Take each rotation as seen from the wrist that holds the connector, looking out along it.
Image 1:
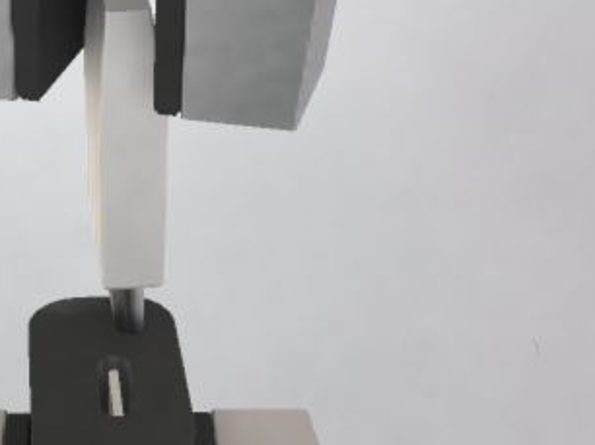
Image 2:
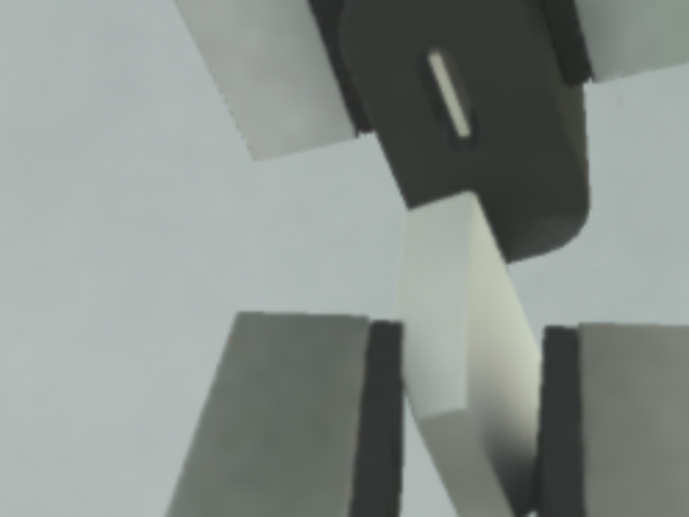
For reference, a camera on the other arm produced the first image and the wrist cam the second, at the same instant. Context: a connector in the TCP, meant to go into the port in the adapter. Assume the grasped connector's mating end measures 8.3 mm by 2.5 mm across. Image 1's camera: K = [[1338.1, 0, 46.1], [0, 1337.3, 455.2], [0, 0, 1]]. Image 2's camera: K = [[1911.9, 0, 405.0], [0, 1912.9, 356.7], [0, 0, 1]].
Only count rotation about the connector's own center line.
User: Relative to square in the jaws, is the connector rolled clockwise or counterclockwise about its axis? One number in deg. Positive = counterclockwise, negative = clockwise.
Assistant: 22
